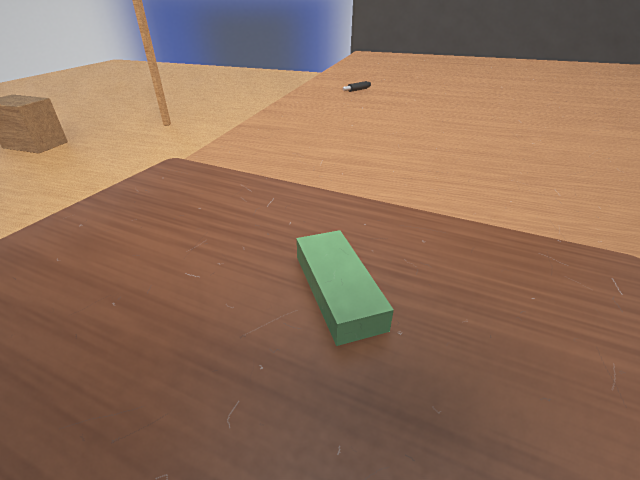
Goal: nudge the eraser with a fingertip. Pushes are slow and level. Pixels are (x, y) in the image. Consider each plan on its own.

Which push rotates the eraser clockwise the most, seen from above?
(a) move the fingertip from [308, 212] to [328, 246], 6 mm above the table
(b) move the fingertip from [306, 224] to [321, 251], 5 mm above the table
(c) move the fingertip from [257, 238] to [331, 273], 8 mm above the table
(c)

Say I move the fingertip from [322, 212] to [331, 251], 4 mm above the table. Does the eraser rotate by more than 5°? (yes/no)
no

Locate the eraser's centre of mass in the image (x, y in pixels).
[338, 280]

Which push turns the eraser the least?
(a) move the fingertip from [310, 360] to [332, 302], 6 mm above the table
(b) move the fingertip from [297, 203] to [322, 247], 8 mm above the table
(b)

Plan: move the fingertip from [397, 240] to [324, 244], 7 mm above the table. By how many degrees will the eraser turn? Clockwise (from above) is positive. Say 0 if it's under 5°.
-25

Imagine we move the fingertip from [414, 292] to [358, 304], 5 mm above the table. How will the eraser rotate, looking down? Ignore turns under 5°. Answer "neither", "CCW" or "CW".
CW

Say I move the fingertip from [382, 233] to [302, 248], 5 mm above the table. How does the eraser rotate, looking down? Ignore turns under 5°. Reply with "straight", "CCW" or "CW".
CCW

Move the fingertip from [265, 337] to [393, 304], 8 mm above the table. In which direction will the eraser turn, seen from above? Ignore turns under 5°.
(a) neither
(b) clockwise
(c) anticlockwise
c

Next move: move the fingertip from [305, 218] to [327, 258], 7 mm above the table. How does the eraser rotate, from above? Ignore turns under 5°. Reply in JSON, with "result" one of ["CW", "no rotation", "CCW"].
{"result": "no rotation"}

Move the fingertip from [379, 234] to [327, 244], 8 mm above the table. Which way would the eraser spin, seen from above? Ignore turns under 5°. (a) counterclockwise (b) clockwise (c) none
a

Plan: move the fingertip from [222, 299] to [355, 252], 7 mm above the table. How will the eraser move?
It slides, and turns clockwise by about 50° (seen from above).

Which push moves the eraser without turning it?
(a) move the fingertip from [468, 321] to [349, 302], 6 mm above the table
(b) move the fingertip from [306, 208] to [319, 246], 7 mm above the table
(b)

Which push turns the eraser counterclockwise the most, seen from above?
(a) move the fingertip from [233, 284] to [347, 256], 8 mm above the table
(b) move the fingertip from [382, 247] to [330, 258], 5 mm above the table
(b)
